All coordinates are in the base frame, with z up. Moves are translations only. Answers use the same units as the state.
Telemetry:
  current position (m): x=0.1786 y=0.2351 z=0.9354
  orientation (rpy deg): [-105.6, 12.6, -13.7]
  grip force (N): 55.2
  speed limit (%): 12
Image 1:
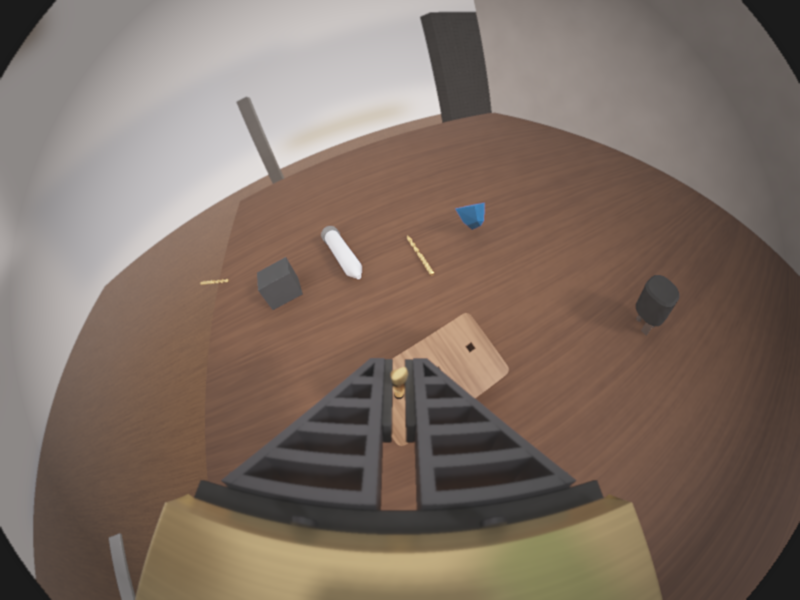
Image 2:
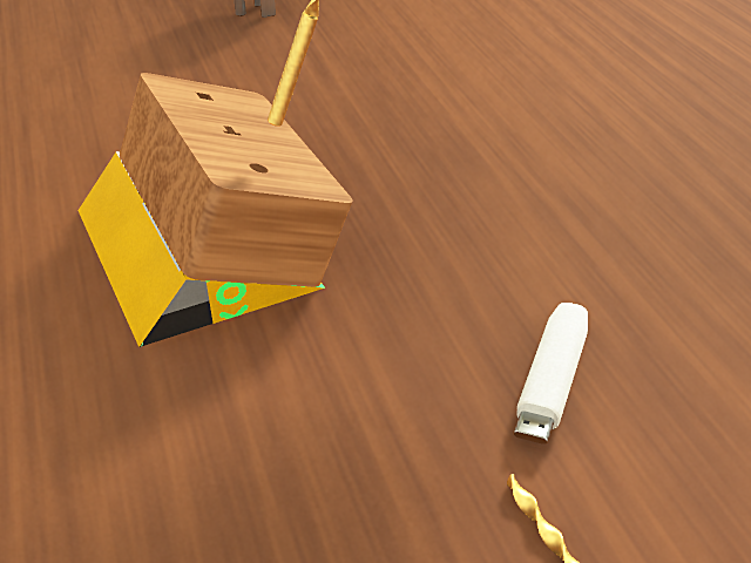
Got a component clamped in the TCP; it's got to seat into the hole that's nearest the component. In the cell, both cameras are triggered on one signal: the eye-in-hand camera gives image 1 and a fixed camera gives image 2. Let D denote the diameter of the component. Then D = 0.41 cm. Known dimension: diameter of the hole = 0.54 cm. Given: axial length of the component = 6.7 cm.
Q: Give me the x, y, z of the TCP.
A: x=0.1786 y=0.2351 z=0.9354
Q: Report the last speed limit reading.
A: 12%
